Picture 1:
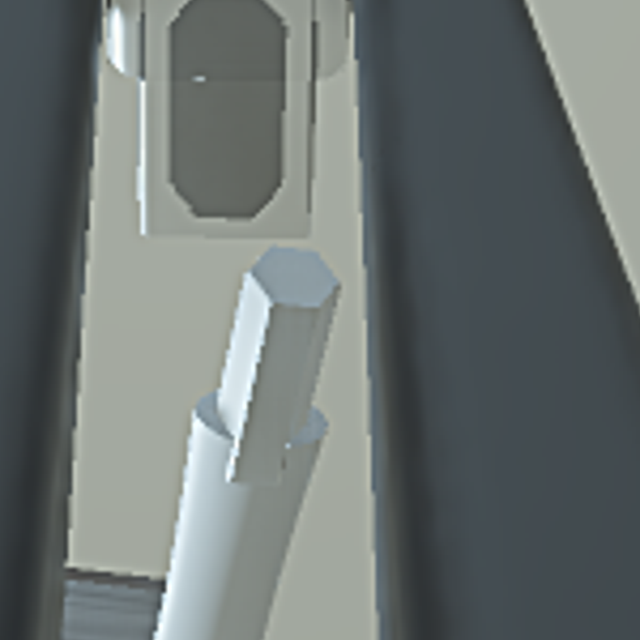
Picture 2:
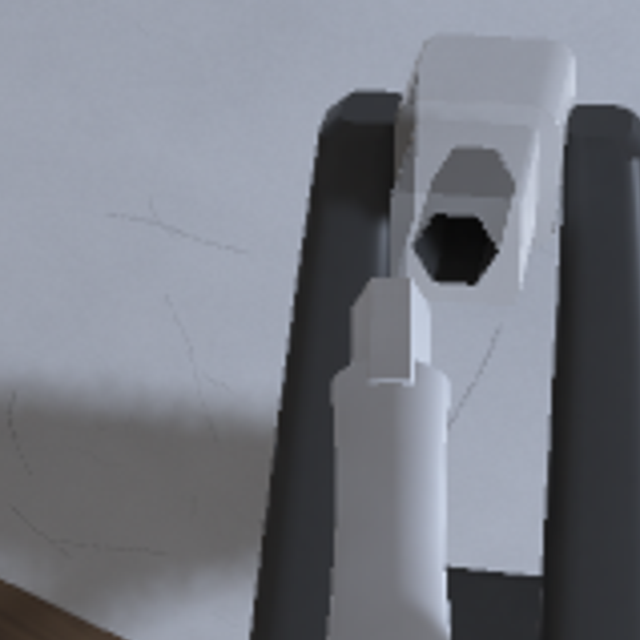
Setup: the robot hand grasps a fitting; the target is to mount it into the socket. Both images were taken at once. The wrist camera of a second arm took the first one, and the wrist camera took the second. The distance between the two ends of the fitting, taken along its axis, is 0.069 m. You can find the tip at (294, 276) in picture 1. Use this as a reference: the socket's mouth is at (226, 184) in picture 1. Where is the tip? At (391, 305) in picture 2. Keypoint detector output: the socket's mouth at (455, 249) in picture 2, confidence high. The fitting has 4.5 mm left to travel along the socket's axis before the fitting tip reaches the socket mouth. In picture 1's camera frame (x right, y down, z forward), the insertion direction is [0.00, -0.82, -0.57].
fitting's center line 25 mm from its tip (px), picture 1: (222, 585)
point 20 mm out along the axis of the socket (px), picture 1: (222, 446)
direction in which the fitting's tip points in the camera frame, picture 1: [0.14, -0.81, -0.57]
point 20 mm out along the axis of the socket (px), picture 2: (413, 397)
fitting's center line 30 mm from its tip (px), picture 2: (389, 557)
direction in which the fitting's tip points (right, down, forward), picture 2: [0.02, -0.58, 0.82]
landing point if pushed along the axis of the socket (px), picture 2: (400, 274)
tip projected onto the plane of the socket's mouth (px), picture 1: (296, 214)
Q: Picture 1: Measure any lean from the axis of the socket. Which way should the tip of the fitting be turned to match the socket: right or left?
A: Left
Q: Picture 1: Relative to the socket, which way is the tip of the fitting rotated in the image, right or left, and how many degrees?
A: Right, 8.1 degrees
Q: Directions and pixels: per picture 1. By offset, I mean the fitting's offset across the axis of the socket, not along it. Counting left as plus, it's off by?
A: -4 mm
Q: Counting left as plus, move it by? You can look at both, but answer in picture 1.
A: 4 mm
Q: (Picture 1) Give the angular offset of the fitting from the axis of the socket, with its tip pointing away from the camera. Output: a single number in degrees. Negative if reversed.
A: 0.4
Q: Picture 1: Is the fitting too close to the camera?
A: Yes.
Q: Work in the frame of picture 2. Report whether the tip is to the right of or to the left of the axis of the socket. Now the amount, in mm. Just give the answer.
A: left, 3 mm
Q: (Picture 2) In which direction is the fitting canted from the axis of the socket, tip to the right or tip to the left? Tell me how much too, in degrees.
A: left, 8.0 degrees
